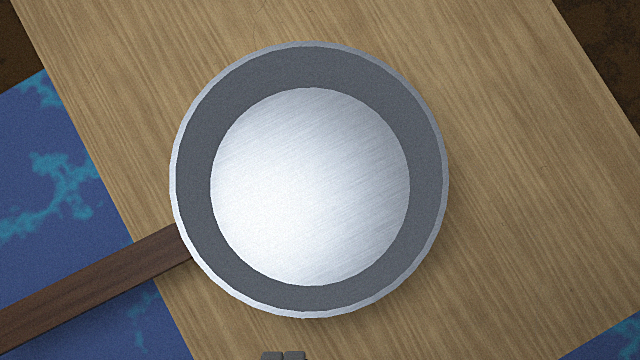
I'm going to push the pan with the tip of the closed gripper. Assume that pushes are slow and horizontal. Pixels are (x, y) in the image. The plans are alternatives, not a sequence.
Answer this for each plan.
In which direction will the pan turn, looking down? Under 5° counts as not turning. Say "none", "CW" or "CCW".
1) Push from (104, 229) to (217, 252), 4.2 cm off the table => CCW
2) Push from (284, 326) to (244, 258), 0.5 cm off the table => CW
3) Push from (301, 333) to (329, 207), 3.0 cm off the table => CCW
